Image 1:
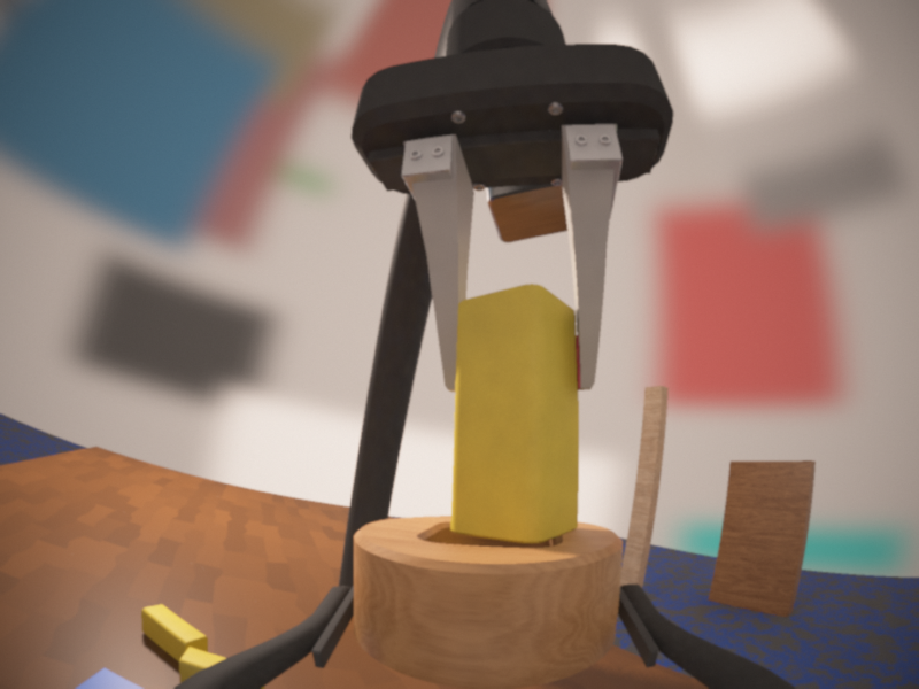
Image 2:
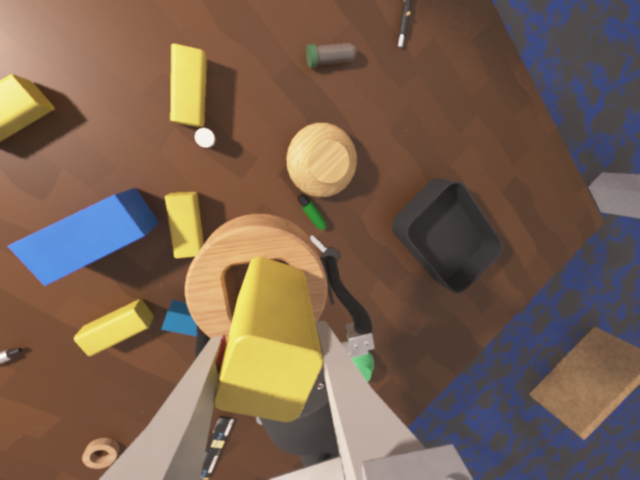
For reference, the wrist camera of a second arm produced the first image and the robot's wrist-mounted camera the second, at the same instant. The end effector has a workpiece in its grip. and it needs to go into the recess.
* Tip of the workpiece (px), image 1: (516, 531)
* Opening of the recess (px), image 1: (493, 532)
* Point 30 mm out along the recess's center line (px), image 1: (496, 431)
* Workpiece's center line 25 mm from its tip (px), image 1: (518, 448)
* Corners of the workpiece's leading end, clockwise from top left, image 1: (447, 531), (501, 521), (579, 527), (536, 544)
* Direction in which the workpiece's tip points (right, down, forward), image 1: [-0.03, 0.96, -0.27]
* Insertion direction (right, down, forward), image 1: [-0.03, 0.96, -0.27]
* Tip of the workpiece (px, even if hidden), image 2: (271, 286)
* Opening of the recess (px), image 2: (261, 293)
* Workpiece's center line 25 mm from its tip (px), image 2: (270, 311)
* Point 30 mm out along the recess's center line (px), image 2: (257, 325)
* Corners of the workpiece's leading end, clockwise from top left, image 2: (254, 255), (305, 271), (287, 316), (237, 302)
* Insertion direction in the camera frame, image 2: [-0.14, -0.30, 0.94]
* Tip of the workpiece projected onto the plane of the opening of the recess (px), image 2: (271, 286)
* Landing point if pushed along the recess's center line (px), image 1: (516, 531)
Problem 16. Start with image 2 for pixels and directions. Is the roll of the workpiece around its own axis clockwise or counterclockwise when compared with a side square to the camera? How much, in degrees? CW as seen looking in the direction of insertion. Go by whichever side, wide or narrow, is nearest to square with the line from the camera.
17 degrees clockwise
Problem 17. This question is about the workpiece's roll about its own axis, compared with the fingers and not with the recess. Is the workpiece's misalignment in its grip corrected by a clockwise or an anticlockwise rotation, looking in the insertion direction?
Anticlockwise
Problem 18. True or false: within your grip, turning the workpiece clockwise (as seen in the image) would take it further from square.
True
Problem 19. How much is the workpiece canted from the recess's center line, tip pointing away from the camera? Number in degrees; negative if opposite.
0
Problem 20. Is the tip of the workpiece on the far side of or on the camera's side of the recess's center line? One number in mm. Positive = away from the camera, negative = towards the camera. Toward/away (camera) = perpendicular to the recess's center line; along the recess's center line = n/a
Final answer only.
-4.5
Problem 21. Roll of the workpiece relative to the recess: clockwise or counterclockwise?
Clockwise
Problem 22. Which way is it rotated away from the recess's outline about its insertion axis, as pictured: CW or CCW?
CW
